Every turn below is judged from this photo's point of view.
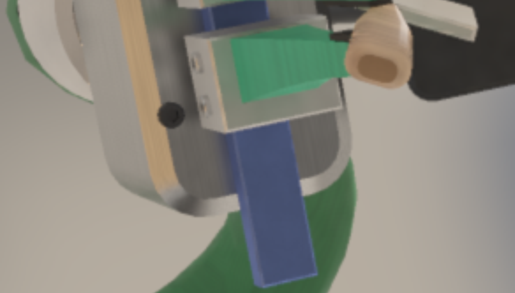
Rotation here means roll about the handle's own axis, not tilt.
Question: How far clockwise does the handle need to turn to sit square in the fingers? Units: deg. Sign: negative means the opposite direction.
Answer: -25.5
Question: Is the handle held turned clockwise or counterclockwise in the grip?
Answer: clockwise
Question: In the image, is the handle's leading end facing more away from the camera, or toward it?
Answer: toward
